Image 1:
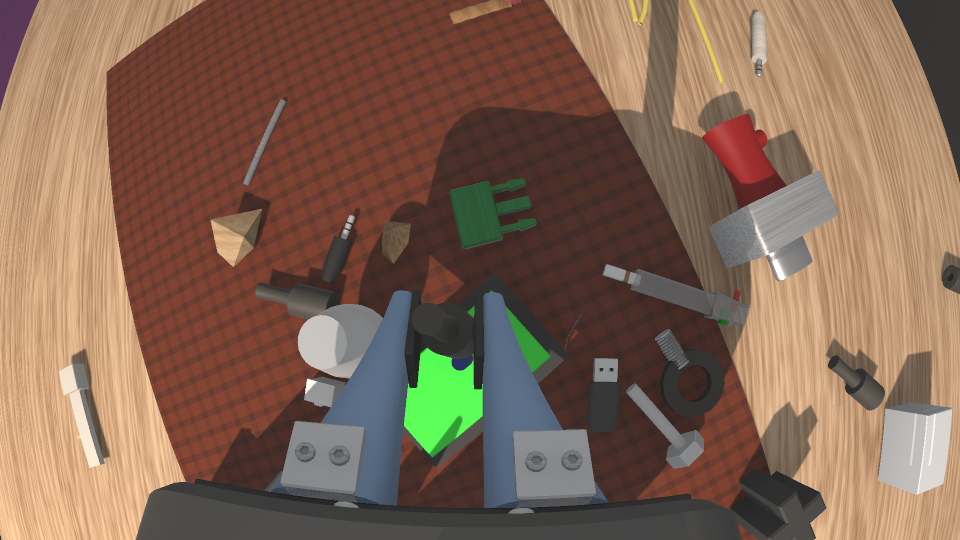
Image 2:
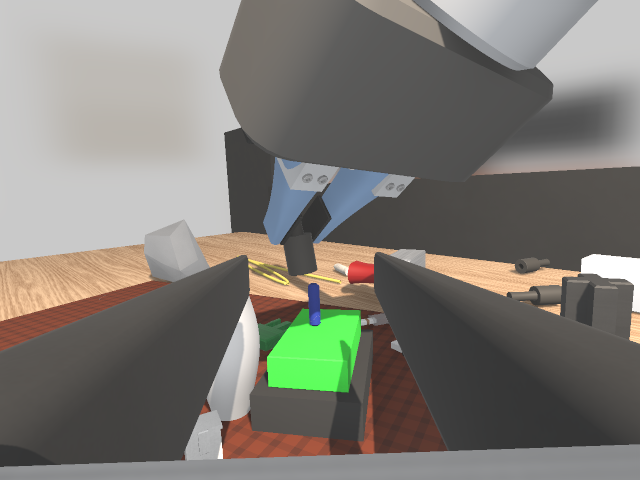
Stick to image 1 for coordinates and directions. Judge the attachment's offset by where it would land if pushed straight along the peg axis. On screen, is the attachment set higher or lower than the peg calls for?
higher
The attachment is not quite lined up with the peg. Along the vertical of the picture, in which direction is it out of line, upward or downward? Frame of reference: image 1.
Upward
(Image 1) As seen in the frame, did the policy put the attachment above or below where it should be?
Above
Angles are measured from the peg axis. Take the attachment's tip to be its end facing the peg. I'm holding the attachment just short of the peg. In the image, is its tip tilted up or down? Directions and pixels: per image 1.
Down
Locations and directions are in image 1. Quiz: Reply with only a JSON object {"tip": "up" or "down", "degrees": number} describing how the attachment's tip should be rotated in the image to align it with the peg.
{"tip": "up", "degrees": 6}
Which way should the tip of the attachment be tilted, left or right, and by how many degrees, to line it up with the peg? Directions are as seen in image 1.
Left, 4 degrees
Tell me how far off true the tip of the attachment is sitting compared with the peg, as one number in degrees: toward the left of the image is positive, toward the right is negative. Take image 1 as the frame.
-4°
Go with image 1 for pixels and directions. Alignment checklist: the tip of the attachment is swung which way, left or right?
right
